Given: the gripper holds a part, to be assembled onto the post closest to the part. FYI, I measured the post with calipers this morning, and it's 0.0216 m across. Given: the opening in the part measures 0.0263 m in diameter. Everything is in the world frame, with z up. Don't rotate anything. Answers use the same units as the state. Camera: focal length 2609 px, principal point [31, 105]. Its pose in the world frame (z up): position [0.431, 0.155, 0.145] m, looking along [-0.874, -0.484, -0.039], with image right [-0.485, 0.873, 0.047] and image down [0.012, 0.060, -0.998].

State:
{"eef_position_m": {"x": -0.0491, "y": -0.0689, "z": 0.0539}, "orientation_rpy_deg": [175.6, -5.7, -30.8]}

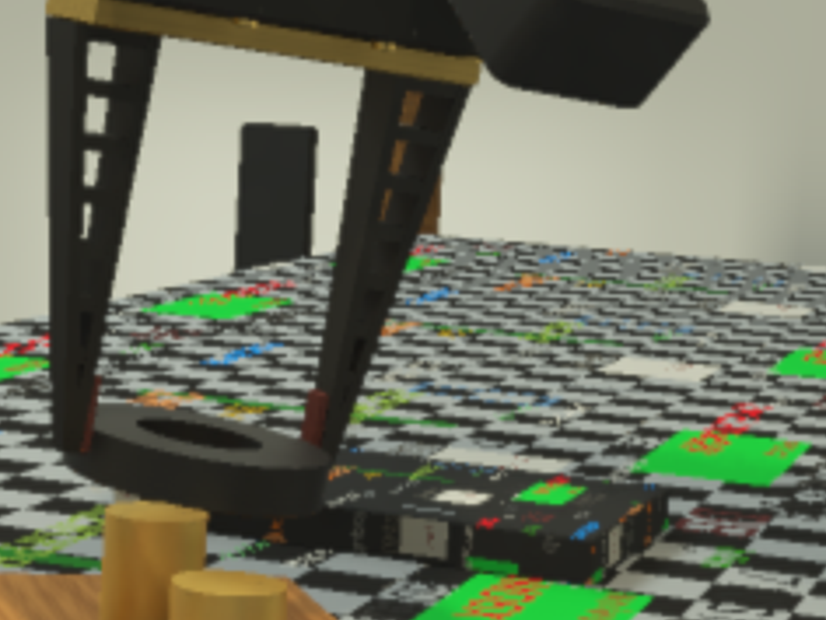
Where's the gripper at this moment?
{"x": -0.0491, "y": -0.0689, "z": 0.0539}
